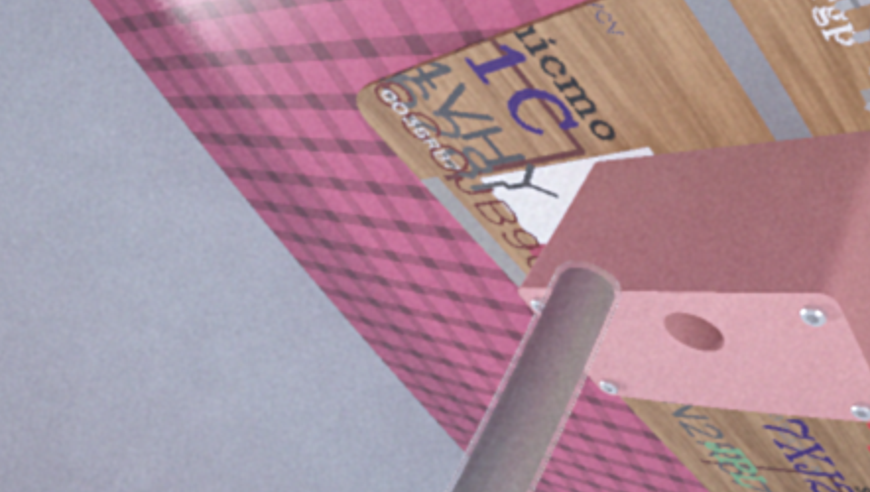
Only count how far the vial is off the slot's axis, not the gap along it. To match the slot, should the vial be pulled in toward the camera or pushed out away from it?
Pushed out
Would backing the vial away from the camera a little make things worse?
No
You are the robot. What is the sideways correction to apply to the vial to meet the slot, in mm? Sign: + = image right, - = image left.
+21.6 mm
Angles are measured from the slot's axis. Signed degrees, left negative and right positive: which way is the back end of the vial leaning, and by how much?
+4°
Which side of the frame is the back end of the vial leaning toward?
Right
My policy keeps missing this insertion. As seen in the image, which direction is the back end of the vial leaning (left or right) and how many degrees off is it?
Right, 4 degrees
